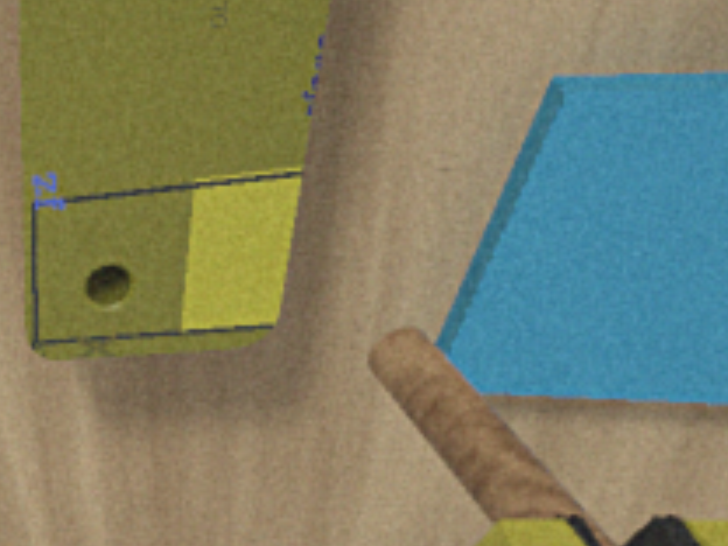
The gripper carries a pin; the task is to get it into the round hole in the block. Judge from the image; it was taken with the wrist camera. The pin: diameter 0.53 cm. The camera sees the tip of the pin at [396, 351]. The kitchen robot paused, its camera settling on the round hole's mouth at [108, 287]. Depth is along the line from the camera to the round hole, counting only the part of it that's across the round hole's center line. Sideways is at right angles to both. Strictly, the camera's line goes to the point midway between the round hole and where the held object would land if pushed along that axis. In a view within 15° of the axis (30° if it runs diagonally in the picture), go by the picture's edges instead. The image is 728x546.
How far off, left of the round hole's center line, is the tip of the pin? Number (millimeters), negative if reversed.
-27.7
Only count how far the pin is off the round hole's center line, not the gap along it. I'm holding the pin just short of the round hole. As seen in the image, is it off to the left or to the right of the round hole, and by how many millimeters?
To the right, 27.7 mm
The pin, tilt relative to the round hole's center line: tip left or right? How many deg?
Left, 12 degrees
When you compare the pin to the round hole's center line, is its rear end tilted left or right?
Right
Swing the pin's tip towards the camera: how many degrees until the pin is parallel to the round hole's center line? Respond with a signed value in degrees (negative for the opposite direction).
-7
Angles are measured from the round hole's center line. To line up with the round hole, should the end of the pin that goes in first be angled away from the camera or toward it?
away
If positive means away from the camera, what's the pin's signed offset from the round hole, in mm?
-2.5 mm
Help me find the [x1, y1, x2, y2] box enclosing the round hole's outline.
[85, 266, 131, 307]
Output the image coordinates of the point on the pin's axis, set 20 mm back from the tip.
[502, 475]
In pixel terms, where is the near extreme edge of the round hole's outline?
[103, 268]
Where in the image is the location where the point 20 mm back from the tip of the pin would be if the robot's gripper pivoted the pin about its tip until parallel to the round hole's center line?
[442, 470]
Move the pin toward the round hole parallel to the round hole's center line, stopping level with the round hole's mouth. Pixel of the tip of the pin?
[337, 197]
